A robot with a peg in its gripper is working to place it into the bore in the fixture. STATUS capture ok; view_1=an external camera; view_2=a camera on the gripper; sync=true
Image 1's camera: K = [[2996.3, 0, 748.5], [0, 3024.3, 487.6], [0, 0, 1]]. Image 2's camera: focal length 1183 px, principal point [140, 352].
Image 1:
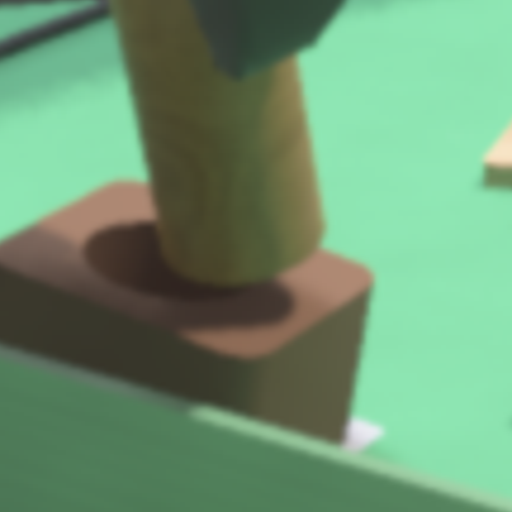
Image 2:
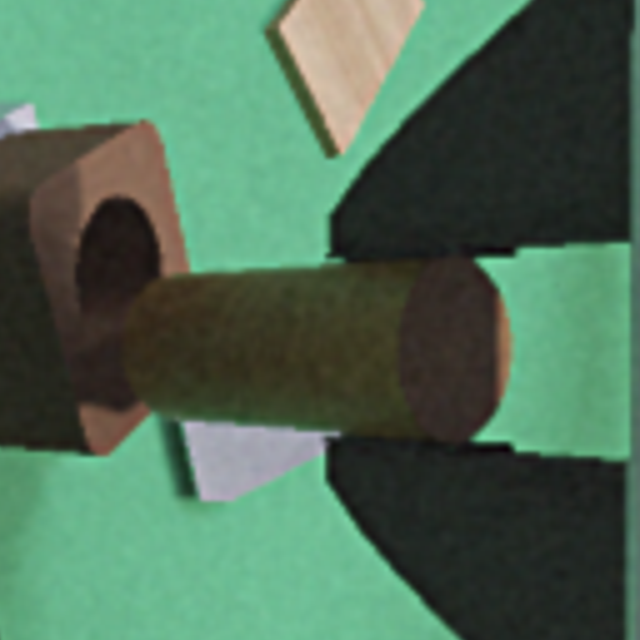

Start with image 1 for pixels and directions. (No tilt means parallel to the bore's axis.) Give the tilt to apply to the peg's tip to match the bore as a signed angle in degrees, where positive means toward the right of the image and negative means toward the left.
-16°
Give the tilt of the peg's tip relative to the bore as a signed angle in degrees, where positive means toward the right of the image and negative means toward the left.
+16°
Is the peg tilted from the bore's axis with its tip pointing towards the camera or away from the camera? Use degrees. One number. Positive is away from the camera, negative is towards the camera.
10
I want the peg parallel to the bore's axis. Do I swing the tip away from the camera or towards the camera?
towards
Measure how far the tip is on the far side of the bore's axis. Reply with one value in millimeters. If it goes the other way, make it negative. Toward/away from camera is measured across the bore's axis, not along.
-6.0
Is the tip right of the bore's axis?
yes
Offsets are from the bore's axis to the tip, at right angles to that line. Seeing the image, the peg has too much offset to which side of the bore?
The right
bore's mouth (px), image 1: [170, 260]
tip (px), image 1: [244, 235]
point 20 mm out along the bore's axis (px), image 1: [190, 113]
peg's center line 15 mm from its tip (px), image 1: [224, 132]
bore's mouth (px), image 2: [121, 274]
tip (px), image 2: [180, 346]
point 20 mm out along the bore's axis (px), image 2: [251, 274]
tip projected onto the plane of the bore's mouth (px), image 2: [132, 345]
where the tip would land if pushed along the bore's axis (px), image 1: [236, 291]
